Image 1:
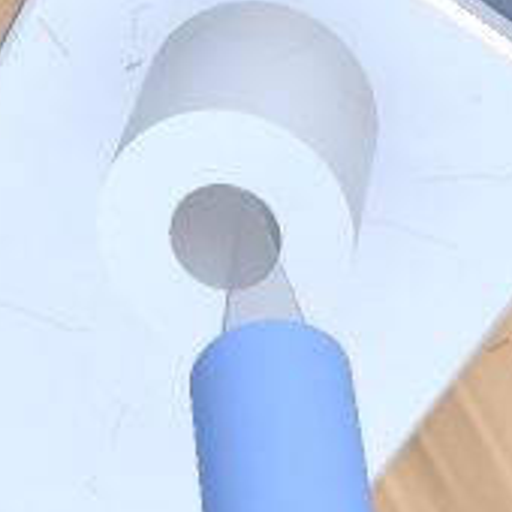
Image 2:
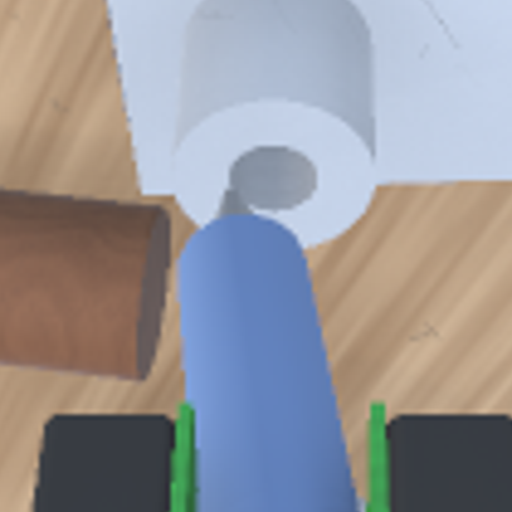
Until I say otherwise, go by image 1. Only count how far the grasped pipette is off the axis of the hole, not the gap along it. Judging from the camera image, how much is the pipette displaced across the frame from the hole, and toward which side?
1 mm toward the right

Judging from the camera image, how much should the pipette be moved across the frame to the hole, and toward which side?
1 mm toward the left

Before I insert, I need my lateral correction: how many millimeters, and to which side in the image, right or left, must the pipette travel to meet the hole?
1 mm, left

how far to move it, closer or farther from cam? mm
farther, 4 mm

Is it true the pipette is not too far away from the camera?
Yes

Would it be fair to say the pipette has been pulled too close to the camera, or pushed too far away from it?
pulled

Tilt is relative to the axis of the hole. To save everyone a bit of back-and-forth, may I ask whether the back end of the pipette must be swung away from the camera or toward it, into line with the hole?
Toward

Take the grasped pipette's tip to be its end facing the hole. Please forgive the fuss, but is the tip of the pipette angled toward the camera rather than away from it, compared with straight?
Yes

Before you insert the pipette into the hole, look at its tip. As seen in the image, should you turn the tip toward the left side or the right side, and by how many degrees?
The right side, 16 degrees

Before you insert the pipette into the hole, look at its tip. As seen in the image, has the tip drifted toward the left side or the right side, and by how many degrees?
The left side, 16 degrees

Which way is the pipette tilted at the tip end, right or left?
Left
